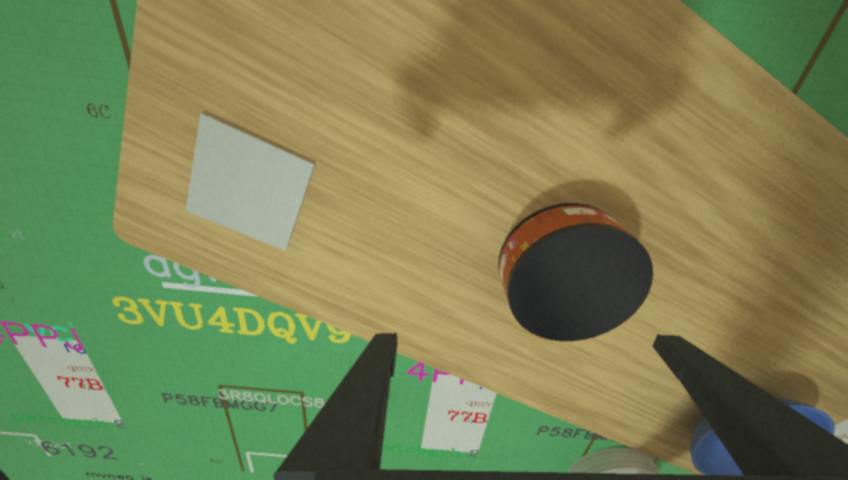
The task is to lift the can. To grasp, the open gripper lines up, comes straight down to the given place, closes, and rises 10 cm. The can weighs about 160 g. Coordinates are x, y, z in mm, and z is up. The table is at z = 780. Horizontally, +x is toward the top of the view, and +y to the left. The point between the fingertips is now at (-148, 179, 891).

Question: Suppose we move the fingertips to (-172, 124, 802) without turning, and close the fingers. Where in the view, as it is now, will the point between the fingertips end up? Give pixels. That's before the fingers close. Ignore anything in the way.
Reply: (572, 264)

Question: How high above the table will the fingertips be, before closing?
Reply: 22 mm

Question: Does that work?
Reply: Yes.

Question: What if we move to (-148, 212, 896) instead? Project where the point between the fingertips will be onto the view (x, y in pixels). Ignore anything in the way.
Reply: (432, 348)

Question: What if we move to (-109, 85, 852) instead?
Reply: (748, 201)

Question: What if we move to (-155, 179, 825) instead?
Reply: (493, 260)

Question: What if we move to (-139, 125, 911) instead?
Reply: (729, 372)

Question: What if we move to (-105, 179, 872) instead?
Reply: (529, 209)

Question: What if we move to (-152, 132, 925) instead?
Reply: (724, 446)

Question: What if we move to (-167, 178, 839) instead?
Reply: (497, 293)
